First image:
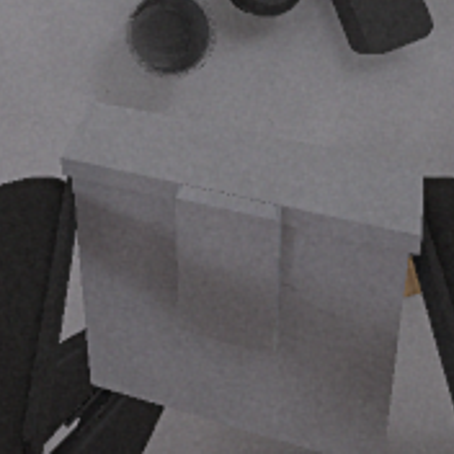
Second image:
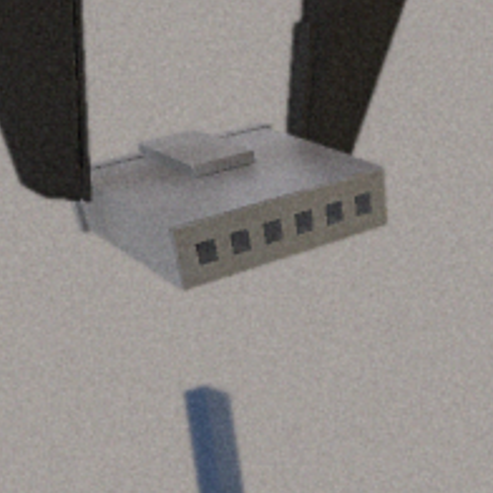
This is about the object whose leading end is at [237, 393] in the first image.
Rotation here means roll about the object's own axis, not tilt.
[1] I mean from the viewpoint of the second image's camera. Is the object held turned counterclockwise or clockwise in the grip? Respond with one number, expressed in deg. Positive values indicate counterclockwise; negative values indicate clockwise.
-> 15.7
